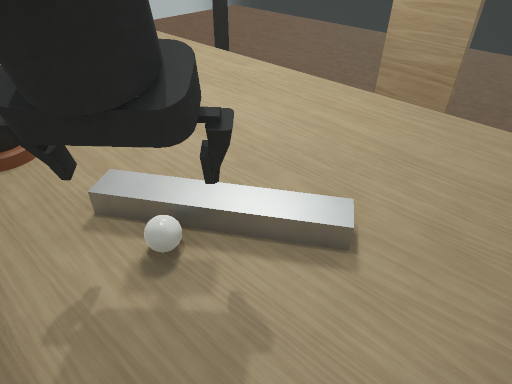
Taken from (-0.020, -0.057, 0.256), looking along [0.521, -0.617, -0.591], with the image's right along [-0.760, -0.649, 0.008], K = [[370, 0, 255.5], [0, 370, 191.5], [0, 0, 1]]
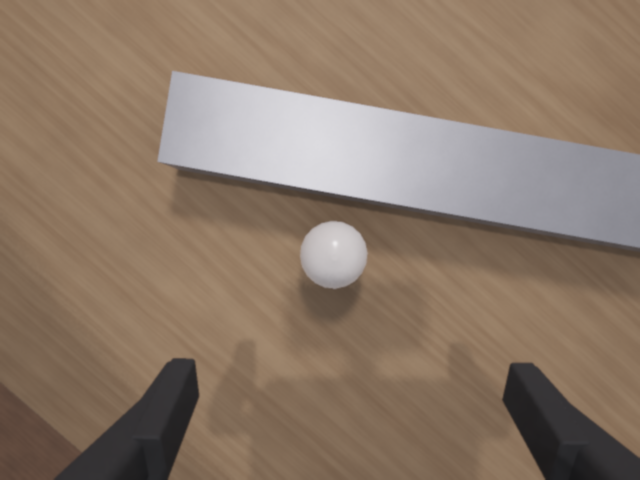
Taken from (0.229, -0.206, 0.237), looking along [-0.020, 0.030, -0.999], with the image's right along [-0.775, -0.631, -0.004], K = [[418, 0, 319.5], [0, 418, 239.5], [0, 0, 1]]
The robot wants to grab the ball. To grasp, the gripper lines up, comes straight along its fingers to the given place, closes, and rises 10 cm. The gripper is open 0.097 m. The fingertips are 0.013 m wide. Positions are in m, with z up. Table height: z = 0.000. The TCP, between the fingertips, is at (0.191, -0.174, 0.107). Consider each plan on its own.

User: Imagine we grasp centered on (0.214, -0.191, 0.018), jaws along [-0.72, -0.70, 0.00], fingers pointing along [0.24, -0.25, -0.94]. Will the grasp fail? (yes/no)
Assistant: no

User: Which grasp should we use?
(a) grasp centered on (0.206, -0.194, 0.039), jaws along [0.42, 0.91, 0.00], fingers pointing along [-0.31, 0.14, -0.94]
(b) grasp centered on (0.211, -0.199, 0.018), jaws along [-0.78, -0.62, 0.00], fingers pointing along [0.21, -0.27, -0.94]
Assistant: (b)

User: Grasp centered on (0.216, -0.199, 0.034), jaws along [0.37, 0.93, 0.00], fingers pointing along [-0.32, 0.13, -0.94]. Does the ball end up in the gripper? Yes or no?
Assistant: No

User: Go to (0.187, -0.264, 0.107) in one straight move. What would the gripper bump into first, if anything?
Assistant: Nothing

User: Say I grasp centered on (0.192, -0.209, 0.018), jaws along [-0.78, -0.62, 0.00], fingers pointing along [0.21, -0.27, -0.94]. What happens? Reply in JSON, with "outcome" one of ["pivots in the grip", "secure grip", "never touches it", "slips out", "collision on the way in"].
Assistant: {"outcome": "secure grip"}

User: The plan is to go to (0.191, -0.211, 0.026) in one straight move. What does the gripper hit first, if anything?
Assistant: Nothing
